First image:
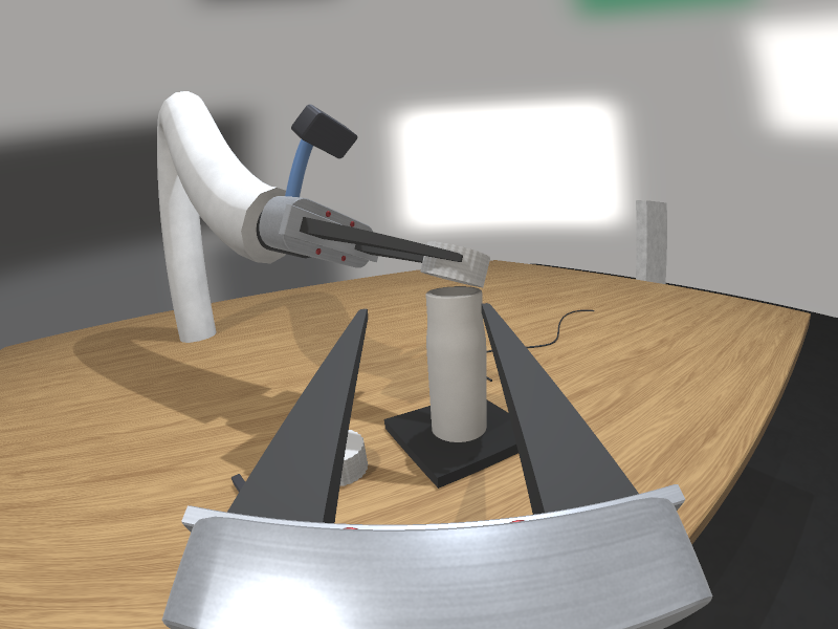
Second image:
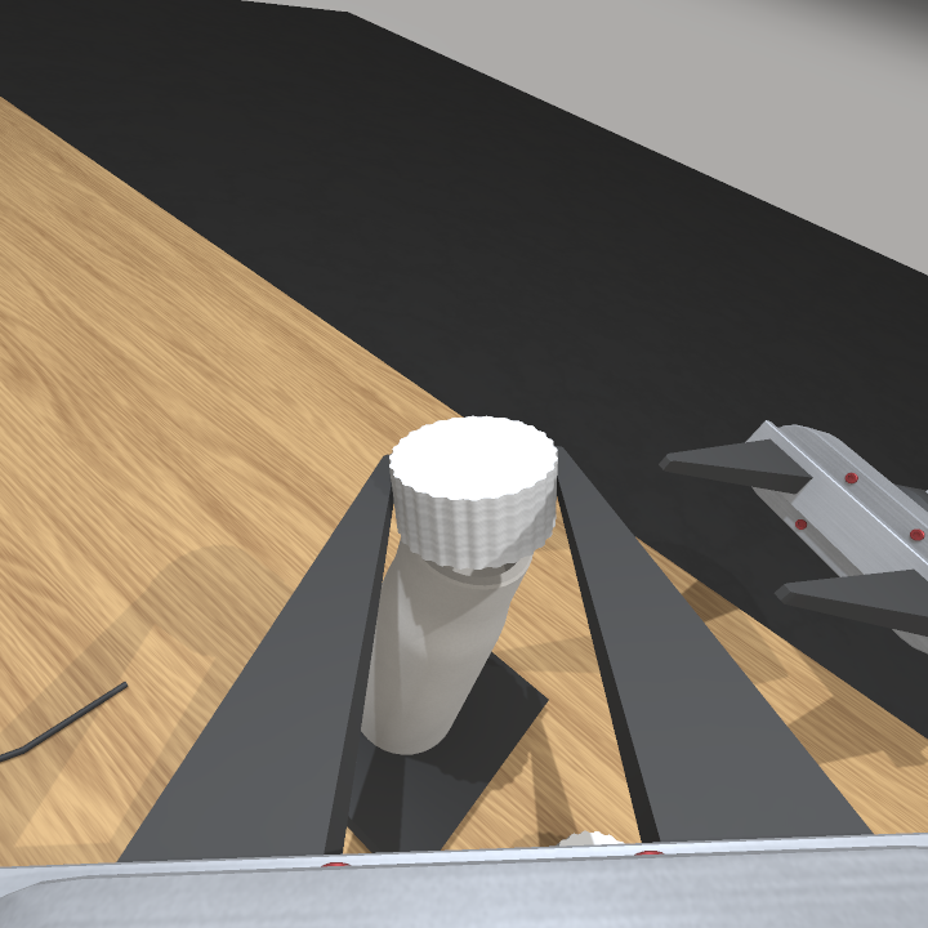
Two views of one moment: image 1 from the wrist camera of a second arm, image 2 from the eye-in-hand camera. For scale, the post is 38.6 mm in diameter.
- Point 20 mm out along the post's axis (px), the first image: [452, 262]
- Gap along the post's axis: 8.0 mm
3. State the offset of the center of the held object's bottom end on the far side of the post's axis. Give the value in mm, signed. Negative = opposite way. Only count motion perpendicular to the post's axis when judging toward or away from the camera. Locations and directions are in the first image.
1.1
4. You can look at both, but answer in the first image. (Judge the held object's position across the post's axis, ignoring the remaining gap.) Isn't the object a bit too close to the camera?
No
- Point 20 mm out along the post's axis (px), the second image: [489, 485]
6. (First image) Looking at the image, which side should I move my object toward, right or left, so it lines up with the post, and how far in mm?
Right, 1.1 mm
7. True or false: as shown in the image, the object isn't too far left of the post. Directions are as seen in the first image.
False
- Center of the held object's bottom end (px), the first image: [451, 279]
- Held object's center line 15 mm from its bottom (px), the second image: [473, 472]
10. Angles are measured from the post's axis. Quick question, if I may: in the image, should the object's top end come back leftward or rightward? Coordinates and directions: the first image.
It should come back 17.1° leftward.
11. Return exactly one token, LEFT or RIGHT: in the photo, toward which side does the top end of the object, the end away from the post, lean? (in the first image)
RIGHT
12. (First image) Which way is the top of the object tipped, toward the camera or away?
away
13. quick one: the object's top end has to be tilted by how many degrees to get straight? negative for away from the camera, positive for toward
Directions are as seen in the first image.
+11.8°
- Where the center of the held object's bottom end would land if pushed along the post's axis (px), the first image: [452, 291]
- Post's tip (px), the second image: [471, 532]
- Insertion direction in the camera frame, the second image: [-0.25, 0.71, 0.66]
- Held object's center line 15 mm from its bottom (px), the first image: [456, 258]
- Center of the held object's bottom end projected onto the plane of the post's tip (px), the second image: [468, 535]
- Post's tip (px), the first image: [453, 291]
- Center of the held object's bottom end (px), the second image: [476, 517]
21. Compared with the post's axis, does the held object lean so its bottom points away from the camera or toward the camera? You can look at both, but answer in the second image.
Toward
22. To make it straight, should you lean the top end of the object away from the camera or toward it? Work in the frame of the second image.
toward
